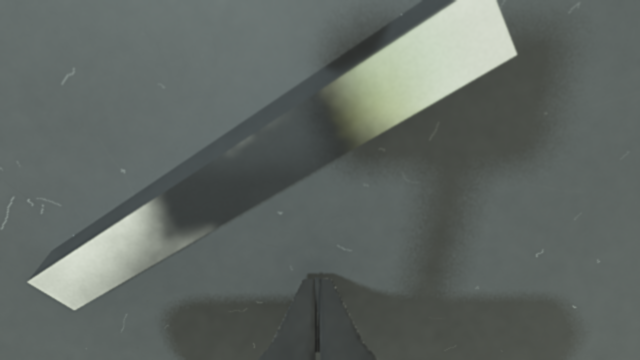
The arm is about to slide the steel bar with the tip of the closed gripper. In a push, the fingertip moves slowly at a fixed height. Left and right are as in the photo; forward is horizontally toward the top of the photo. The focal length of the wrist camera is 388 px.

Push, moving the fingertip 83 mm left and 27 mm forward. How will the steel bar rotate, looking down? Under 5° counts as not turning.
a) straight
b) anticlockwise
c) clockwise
c

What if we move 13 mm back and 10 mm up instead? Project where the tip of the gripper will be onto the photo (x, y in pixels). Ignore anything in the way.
(316, 329)

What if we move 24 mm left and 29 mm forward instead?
(242, 223)

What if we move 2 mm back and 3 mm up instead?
(317, 294)

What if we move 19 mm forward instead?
(317, 247)
